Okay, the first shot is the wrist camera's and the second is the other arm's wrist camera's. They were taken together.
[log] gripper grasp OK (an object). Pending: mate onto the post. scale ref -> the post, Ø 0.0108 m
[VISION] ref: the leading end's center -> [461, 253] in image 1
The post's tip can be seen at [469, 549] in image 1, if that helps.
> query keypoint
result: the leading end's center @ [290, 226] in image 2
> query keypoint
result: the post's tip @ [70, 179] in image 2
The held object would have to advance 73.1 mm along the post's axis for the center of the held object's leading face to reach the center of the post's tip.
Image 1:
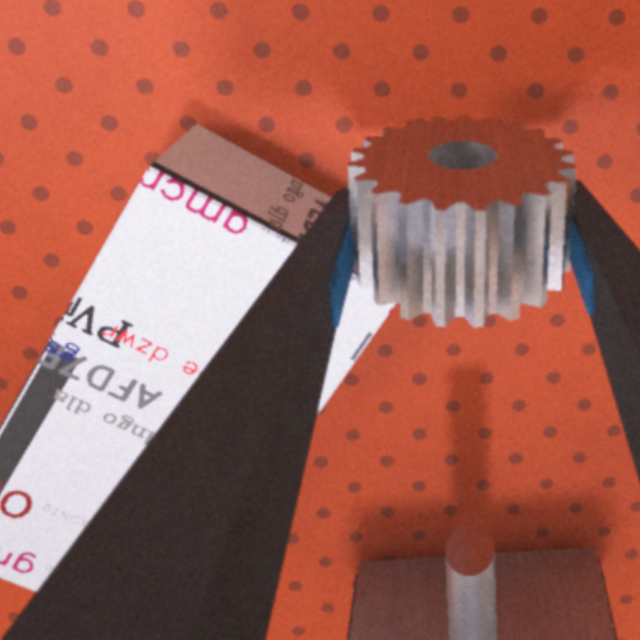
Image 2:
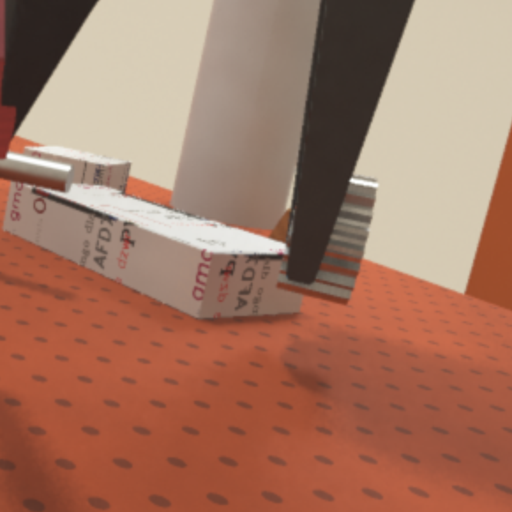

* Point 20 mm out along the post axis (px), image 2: [125, 191]
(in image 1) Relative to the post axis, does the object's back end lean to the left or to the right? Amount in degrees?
2° right
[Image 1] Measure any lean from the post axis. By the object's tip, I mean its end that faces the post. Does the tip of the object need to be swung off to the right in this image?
Yes.
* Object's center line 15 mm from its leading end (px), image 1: [462, 180]
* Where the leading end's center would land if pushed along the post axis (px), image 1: [472, 549]
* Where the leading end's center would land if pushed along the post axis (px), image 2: [69, 179]
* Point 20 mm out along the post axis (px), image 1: [467, 476]
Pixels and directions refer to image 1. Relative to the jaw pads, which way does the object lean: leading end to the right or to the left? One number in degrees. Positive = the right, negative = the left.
-2
